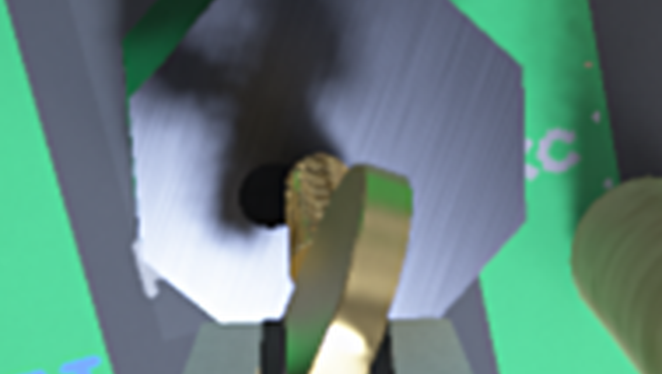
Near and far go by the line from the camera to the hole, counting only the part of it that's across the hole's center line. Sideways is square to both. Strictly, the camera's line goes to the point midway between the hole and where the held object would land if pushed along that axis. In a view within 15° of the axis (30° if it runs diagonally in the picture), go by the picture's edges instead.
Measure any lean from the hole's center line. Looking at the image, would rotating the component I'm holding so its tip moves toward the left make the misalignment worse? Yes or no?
No

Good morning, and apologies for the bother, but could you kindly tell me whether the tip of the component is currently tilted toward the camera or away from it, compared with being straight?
Toward

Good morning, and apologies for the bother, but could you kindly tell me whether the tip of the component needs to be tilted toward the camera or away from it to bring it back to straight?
Away

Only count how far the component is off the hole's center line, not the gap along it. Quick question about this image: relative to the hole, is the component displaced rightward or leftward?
It's displaced rightward.
